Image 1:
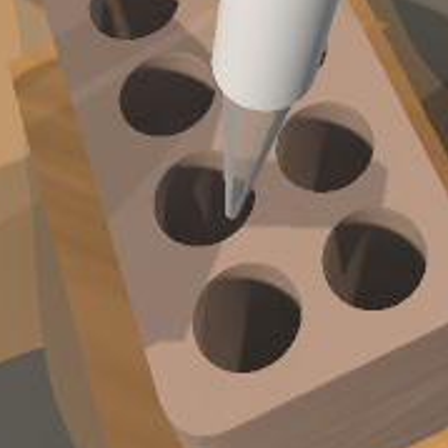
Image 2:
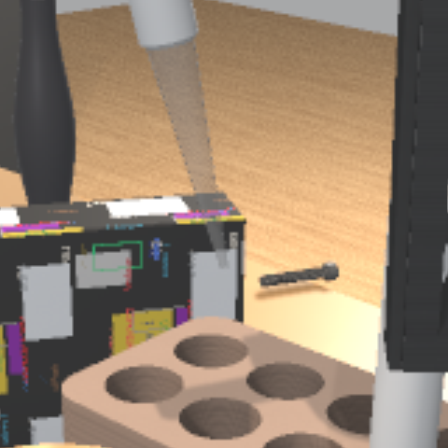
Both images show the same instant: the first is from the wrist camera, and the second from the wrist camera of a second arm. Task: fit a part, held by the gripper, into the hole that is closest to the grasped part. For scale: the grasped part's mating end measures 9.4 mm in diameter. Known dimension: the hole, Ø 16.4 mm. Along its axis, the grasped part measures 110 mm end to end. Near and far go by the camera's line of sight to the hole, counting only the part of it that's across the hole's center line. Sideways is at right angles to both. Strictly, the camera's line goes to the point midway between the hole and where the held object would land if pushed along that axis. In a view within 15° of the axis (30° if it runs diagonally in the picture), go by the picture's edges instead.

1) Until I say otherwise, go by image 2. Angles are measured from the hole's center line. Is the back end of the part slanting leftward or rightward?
It slants leftward.
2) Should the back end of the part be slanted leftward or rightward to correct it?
It should be slanted rightward.
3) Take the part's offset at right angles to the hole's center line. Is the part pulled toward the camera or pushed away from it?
pulled
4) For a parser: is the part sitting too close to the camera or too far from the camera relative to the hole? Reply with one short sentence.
It is too close to the camera.
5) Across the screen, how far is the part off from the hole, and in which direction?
2.5 mm to the right
